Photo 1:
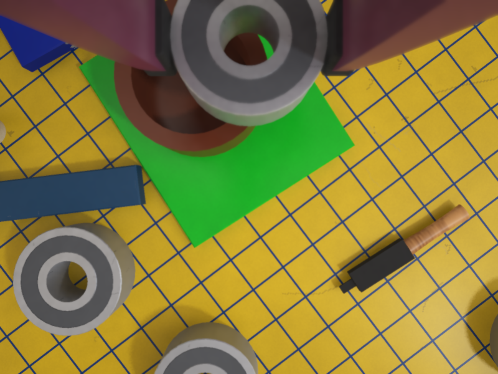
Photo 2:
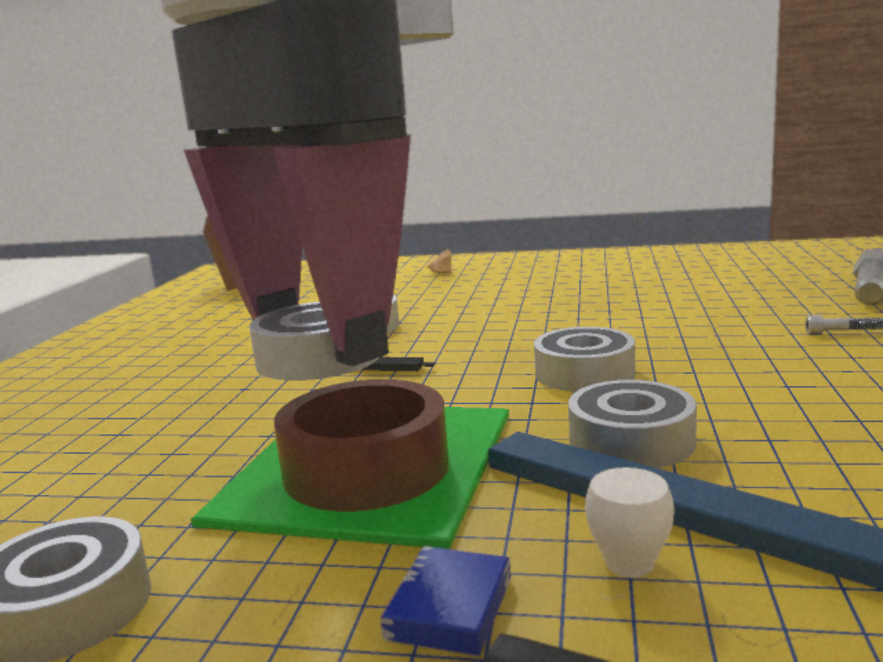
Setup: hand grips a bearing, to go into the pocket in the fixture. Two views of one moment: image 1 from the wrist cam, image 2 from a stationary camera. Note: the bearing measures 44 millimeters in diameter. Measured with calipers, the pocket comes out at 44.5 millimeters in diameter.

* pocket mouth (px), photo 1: (191, 73)
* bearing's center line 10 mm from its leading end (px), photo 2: (315, 331)
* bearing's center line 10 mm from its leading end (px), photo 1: (248, 44)
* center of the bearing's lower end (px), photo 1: (248, 58)
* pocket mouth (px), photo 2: (359, 409)
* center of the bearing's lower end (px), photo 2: (319, 358)
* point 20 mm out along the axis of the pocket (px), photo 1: (179, 49)

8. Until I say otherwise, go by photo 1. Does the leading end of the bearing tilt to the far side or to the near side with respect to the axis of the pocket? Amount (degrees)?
0.4° to the far side

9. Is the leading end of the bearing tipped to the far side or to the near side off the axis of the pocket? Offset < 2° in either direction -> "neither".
neither
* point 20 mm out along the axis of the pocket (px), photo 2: (352, 353)
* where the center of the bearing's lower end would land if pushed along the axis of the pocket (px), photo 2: (324, 395)
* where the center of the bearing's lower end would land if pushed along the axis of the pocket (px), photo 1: (248, 73)
